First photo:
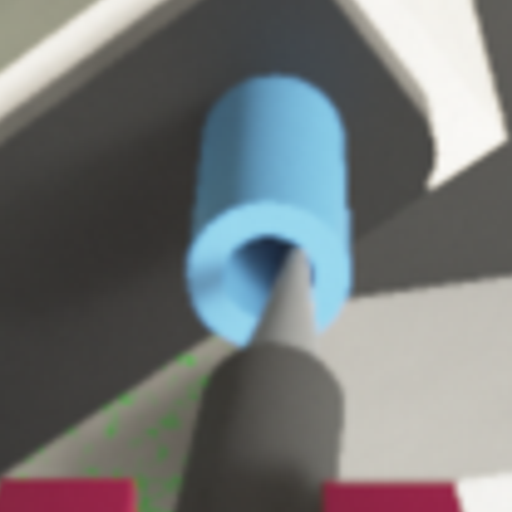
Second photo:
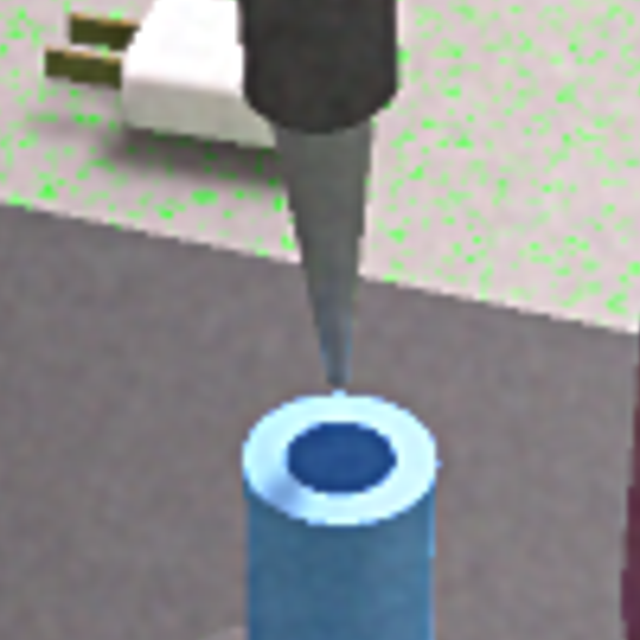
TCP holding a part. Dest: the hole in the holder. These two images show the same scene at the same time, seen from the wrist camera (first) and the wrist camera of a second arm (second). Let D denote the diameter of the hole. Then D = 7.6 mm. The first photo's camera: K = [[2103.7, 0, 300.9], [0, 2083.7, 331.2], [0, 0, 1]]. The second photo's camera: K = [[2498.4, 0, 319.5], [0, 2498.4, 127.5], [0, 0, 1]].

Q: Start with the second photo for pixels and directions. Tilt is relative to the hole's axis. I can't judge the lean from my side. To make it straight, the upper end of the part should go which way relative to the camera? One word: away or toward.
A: away

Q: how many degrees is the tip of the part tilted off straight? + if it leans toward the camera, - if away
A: -3°

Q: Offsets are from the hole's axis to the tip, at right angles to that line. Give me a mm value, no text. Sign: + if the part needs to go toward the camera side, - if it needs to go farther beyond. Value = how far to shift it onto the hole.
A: 4

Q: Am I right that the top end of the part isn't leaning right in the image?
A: Yes

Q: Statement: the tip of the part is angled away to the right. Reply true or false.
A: true

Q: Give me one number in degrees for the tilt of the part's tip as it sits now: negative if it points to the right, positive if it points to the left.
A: -3°
